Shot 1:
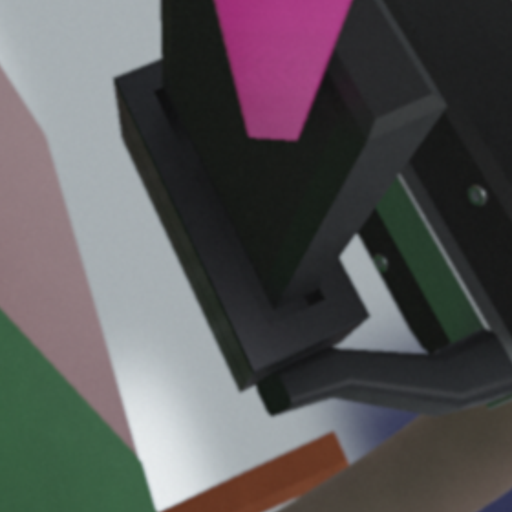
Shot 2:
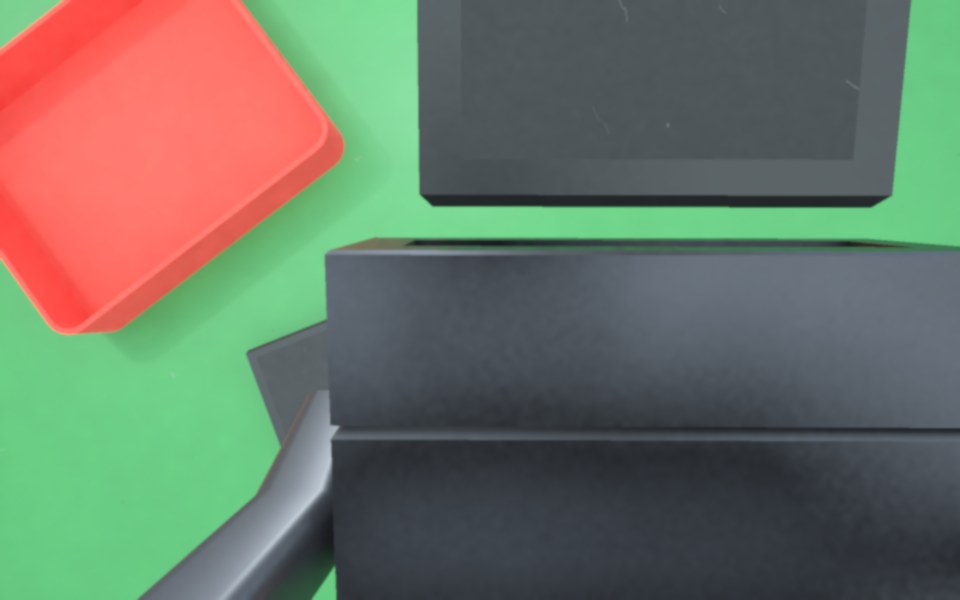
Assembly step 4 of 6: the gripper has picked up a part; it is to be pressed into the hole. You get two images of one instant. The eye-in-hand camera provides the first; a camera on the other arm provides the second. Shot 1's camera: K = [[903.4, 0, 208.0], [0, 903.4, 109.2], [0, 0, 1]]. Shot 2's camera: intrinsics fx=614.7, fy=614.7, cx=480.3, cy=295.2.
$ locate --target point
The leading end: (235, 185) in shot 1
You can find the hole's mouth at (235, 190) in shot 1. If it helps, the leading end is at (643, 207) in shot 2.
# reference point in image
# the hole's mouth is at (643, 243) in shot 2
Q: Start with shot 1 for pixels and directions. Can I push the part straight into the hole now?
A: Yes. It's lined up and straight, so slide it straight in.
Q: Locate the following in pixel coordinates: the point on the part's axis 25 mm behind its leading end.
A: (244, 138)
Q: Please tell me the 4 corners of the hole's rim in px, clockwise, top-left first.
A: (153, 90), (206, 69), (325, 299), (268, 326)
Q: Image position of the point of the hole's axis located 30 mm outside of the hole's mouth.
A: (247, 135)
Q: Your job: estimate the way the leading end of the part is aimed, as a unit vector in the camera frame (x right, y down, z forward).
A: [-0.04, 0.39, 0.92]
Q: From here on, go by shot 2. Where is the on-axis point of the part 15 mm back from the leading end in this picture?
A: (649, 69)
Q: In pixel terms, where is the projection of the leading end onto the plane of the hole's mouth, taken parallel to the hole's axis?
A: (642, 243)
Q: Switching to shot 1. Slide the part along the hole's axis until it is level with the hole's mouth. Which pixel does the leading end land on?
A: (234, 191)
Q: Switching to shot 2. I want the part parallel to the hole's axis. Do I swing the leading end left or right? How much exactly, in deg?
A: 0.0°
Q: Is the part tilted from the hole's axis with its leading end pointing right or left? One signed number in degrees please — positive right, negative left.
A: 0.0
